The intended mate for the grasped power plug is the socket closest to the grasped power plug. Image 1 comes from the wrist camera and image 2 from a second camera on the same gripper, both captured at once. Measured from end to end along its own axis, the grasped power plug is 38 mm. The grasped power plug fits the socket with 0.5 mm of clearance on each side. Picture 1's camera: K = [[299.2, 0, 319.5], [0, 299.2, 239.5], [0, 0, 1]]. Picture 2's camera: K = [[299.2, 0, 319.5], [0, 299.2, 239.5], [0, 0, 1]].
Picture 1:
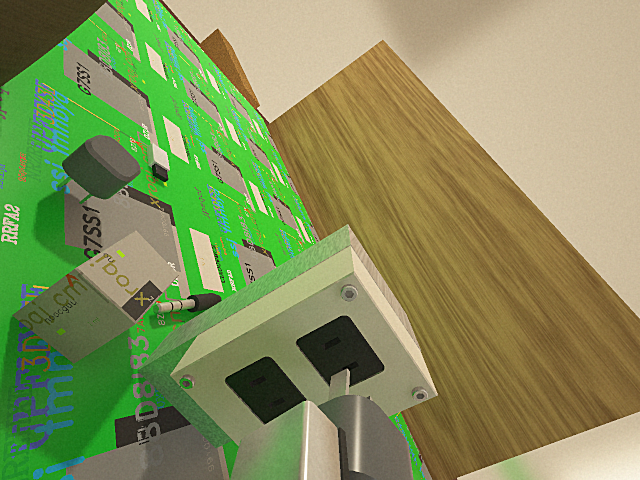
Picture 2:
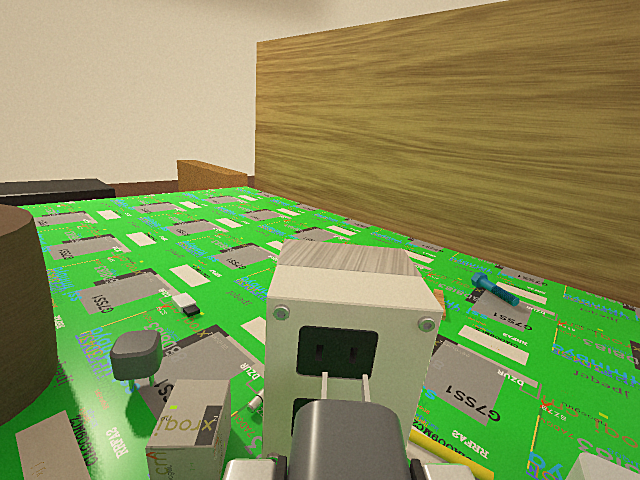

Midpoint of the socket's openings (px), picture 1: (340, 355)
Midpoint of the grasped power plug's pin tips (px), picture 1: (352, 386)
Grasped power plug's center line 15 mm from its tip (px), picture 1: (350, 429)
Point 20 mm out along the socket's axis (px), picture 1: (341, 399)
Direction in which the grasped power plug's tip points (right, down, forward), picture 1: [0.14, -0.33, 0.94]
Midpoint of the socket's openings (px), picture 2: (336, 354)
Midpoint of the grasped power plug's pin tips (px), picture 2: (344, 379)
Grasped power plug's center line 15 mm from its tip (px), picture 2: (345, 424)
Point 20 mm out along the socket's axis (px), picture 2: (339, 399)
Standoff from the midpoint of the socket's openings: 15.0 mm
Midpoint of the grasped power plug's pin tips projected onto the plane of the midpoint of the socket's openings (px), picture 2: (341, 347)
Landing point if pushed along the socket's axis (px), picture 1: (349, 355)

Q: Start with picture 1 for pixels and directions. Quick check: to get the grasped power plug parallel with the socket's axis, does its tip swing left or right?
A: Left

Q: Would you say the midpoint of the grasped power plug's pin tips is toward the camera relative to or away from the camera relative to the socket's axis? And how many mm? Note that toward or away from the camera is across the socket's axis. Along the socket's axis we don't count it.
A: Toward, 0.2 mm

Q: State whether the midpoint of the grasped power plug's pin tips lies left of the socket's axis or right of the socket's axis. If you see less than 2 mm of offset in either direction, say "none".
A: Right
